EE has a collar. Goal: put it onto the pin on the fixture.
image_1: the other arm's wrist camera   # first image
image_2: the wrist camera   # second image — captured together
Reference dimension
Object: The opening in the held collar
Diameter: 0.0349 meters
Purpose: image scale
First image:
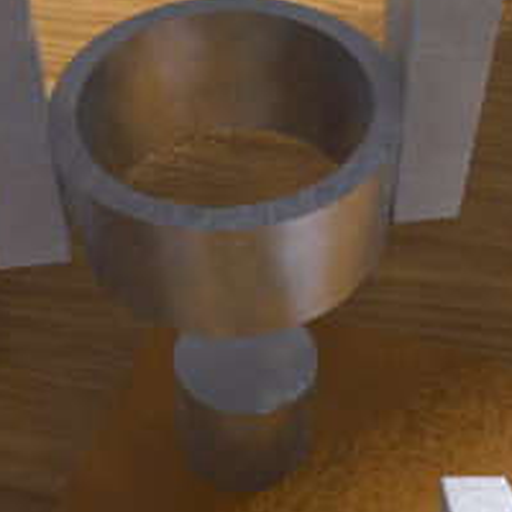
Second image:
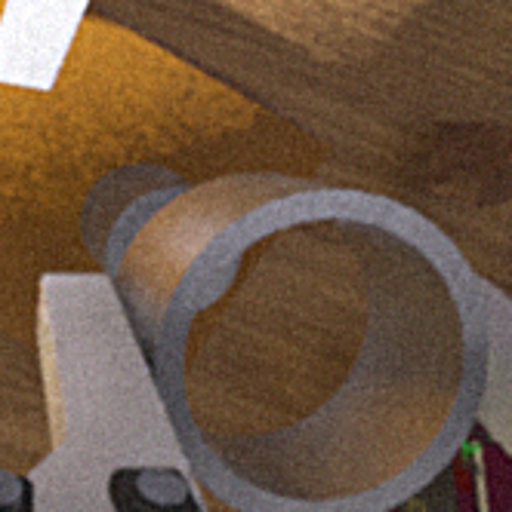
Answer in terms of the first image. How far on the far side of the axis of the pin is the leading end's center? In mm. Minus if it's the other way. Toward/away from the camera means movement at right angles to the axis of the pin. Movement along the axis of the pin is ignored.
0.4

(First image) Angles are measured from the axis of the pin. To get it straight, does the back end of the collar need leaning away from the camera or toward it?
Away from the camera

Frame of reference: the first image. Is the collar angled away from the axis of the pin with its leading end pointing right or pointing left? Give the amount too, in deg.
right, 3 deg

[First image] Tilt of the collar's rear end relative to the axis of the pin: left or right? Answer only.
left

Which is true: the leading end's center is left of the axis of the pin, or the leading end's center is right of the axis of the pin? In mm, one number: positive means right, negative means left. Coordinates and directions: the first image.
-2.2

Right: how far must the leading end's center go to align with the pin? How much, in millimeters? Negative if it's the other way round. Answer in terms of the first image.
2.2

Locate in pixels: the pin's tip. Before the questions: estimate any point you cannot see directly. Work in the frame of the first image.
(245, 355)

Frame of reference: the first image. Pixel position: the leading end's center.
(233, 214)

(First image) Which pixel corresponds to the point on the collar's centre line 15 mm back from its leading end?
(226, 127)

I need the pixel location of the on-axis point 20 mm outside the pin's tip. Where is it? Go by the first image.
(247, 267)

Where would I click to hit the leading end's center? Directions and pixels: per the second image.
(250, 317)

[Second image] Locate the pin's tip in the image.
(173, 252)

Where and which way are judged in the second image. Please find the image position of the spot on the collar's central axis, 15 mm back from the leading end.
(306, 350)

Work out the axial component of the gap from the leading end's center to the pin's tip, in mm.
29.5 mm

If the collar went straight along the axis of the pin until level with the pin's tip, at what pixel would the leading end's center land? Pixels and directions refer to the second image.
(185, 257)

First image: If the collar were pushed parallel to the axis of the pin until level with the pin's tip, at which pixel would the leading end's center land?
(232, 353)

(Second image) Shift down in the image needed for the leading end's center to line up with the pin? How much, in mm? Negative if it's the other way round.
-0.8
